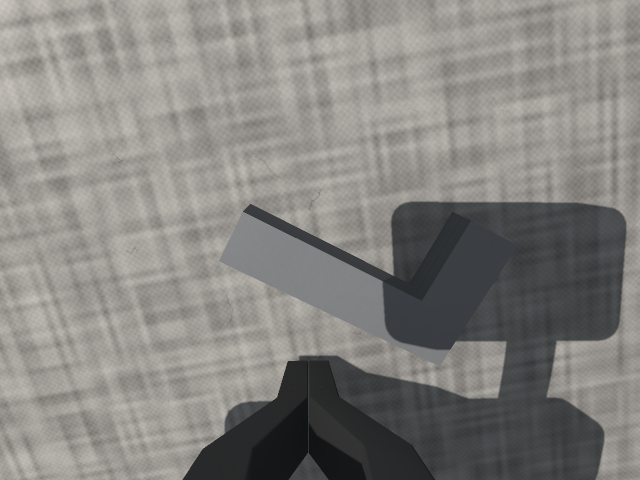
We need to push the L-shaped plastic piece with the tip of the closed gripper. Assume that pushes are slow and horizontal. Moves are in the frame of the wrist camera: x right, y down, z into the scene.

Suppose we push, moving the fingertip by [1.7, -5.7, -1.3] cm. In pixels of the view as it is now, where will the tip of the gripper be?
[366, 207]

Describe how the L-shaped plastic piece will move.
It slides, and turns clockwise by about 50° (seen from above).

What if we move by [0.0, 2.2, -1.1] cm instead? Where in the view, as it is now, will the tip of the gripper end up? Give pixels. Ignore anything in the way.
[307, 471]
